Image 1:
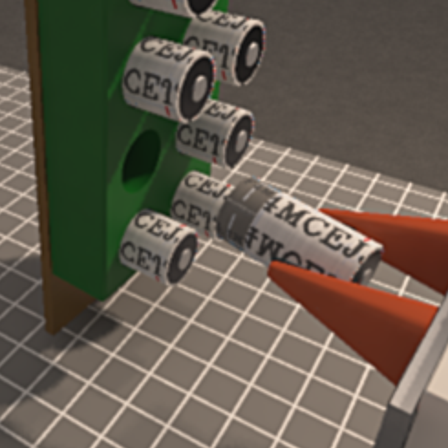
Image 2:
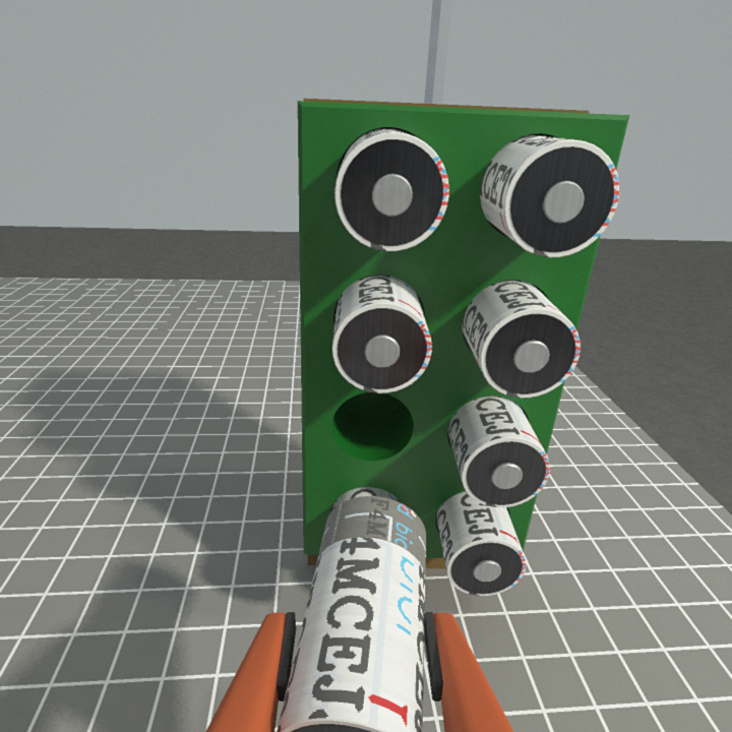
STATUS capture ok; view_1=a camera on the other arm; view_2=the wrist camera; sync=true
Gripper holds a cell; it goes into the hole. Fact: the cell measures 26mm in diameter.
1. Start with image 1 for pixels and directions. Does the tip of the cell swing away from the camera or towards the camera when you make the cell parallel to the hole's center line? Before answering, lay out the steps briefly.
If it were straight, the cell would be seen about 70° from end-on
It's seen about 67° from end-on
Its back end leans 70 - 67 = 3° towards the camera, so its tip points away from the camera
Answer: towards

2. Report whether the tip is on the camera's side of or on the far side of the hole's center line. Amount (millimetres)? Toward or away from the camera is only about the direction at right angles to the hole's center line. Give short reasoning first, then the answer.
Image 1: tip at [236, 207], hole at [141, 161]
Image 2: tip at [375, 531], hole at [372, 427]
Let g be the gap along the axis, d the offset away from image 1's camera, and s the offset downward in image 1
s ≈ 2.7 mm
In image 1 it looks 38.8 mm out along the axis: 0.88 g + 0.48 d = 38.8
In image 2 it looks -0.3 mm across the axis (right is positive): 0.75 d - 0.67 s = -0.3
Solving: g = 43.0 mm, d = 2.0 mm
Answer: far side, 2.0 mm

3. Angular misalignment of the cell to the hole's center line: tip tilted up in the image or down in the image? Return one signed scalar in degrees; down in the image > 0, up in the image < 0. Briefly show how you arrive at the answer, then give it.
Tip at [236, 207]
50 mm back along its center line: [361, 280]
If it were straight, that would be at [372, 262]
The difference has a component of 21.1 px down in the image
At about 3.05 px/mm, that's 21.1 / 3.05 = 6.9 mm
Its back end leans asin(6.9 / 50) = 8° that way, so its tip points up in the image
Answer: -8
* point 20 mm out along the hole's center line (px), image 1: [183, 178]
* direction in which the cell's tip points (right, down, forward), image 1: [-0.67, -0.45, 0.59]
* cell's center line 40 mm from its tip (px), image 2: [354, 698]
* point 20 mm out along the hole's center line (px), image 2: [374, 465]
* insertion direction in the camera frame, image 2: [0.00, -0.43, 0.90]
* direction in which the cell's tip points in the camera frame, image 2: [0.13, -0.49, 0.86]
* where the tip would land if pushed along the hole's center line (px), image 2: [372, 436]
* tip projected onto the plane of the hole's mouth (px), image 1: [141, 168]
